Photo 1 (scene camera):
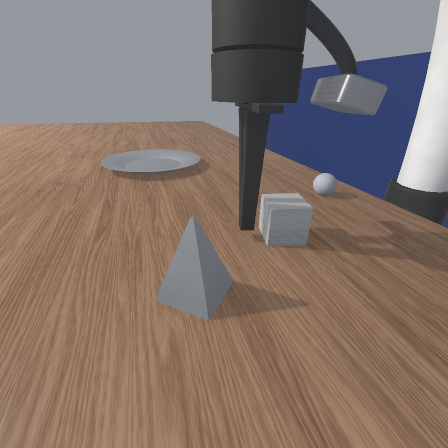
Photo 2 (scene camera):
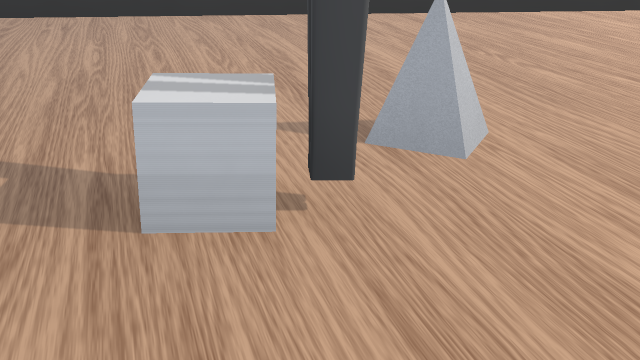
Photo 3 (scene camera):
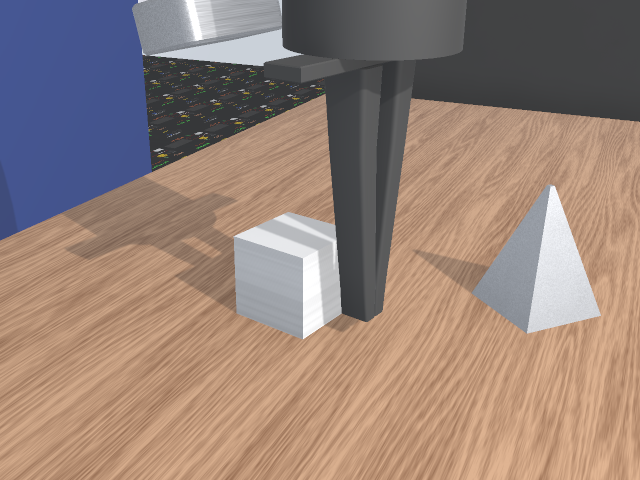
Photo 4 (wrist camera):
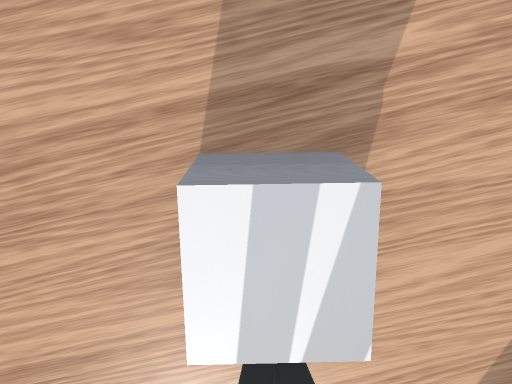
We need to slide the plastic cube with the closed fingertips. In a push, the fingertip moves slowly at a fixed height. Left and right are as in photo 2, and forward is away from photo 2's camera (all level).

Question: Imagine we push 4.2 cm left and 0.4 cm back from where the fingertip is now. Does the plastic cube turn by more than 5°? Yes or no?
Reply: No
